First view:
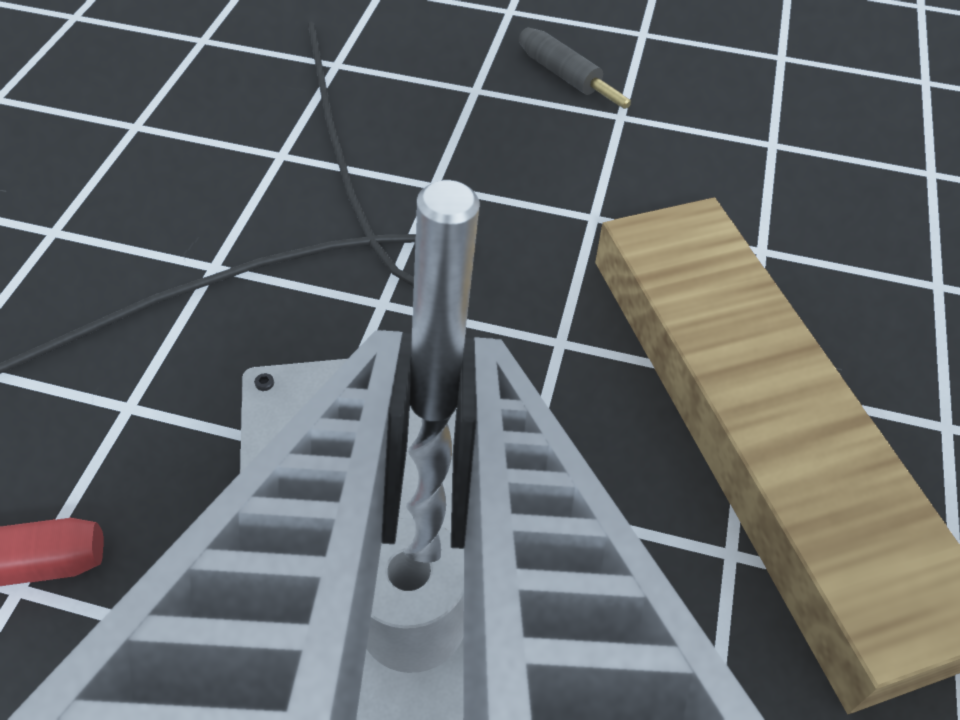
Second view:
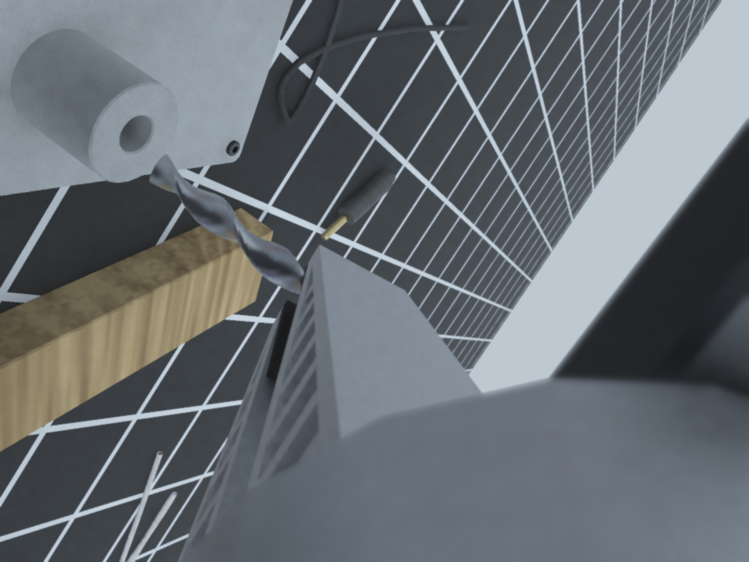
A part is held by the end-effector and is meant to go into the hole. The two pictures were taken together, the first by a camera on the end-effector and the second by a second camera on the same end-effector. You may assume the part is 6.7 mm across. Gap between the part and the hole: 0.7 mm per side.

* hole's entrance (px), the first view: [409, 569]
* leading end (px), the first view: [422, 554]
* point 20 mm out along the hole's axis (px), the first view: [405, 519]
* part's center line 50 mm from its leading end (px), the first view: [434, 391]
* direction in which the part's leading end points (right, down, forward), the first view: [-0.08, 0.61, 0.78]
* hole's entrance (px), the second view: [137, 134]
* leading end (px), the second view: [158, 168]
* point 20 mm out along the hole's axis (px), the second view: [207, 184]
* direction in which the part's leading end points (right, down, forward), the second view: [-0.76, -0.59, 0.28]
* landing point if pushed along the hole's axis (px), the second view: [128, 146]
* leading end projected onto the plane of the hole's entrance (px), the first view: [423, 575]
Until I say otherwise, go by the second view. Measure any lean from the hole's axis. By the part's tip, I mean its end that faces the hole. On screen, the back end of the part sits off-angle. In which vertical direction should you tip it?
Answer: Up
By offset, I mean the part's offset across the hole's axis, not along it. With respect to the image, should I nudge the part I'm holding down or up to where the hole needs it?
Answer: up
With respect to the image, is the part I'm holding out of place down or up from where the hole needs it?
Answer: down
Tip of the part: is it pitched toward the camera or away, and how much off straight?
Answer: Toward, 2°
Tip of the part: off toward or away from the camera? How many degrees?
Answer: Toward, 2°
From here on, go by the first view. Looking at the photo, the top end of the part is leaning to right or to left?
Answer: right
